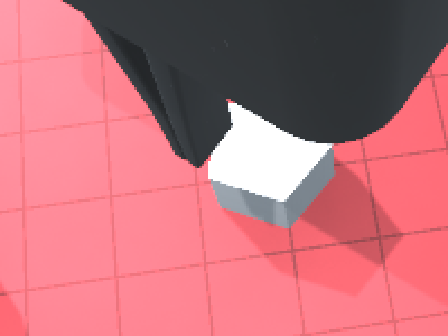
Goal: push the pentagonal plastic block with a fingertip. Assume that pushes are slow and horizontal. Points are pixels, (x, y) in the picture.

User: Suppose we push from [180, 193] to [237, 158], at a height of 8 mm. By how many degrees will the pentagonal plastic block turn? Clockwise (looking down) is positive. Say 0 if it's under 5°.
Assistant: 22

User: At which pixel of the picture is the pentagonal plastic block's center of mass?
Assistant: [269, 159]

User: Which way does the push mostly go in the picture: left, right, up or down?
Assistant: right
